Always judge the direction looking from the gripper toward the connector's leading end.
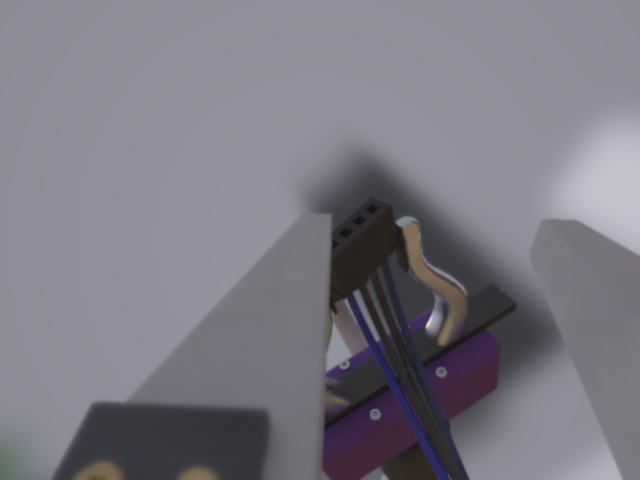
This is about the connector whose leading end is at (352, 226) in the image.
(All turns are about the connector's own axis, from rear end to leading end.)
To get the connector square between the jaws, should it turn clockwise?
no
